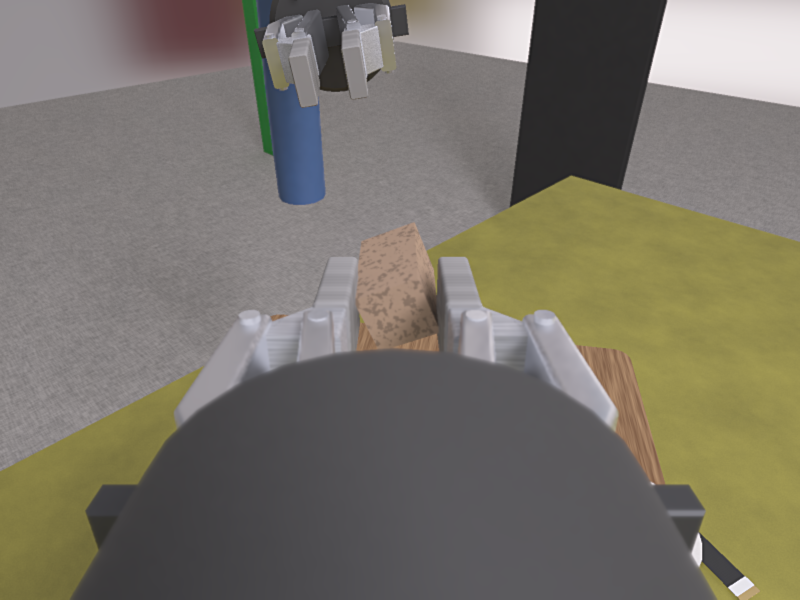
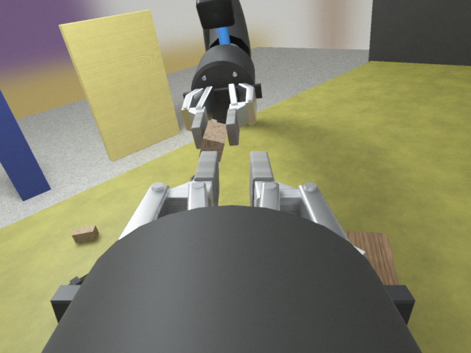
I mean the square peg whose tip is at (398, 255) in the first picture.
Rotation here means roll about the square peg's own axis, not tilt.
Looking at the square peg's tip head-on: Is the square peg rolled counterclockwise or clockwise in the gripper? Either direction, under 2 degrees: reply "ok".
Clockwise
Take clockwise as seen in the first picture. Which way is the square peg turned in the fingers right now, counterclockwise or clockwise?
Counterclockwise
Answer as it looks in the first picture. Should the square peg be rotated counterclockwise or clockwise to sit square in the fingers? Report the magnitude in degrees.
Clockwise, 21 degrees
